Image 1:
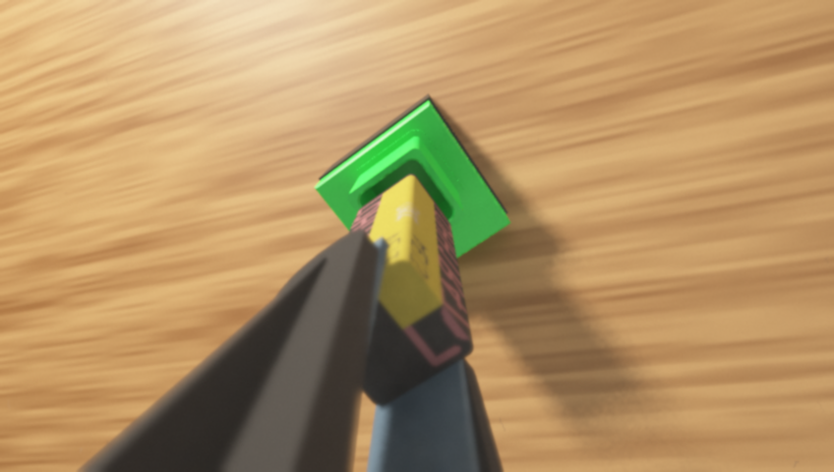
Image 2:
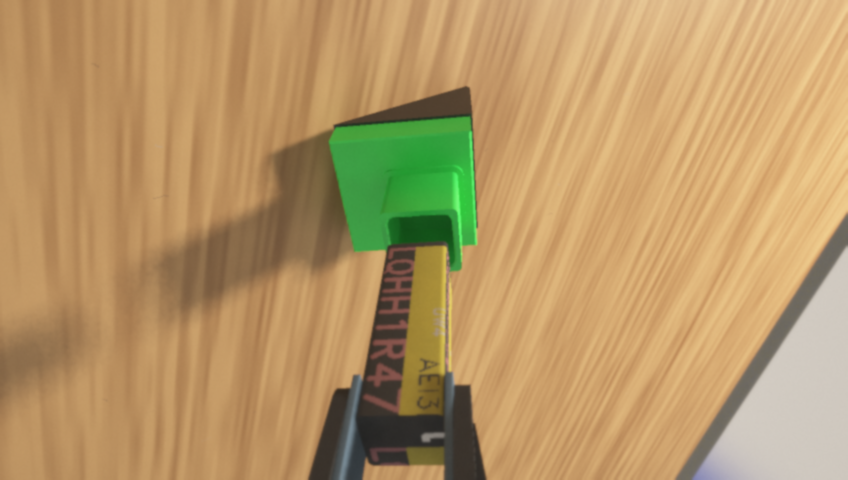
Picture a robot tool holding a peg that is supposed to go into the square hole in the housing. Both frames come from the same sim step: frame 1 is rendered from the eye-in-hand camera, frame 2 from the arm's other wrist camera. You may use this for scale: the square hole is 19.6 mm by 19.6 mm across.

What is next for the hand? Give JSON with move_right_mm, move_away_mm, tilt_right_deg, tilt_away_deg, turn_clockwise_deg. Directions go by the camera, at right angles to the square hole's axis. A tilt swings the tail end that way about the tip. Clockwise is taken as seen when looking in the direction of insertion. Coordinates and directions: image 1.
{"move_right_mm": 0.0, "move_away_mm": 0.0, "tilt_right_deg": 0, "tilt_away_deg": 0, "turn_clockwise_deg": 0}
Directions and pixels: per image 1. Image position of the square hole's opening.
(406, 206)
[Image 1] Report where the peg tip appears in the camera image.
(404, 219)
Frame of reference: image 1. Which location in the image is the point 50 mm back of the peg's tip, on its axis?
(393, 317)
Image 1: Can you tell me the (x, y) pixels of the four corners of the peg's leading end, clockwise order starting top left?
(355, 211), (412, 171), (453, 227), (397, 264)
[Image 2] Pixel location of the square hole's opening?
(421, 243)
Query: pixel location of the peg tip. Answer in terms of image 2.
(419, 266)
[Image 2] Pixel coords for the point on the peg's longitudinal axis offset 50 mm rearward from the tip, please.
(406, 417)
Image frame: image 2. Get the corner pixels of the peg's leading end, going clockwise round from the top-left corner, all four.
(386, 244), (447, 241), (451, 287), (394, 290)
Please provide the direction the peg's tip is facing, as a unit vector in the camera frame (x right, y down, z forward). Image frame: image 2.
[0.05, -0.58, 0.82]
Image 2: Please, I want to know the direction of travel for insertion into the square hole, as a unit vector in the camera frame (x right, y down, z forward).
[0.05, -0.58, 0.82]
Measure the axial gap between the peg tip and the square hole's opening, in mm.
11.7 mm
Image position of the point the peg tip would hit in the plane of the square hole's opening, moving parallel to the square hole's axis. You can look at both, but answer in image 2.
(421, 243)
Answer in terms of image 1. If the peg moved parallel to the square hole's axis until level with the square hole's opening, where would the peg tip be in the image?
(406, 206)
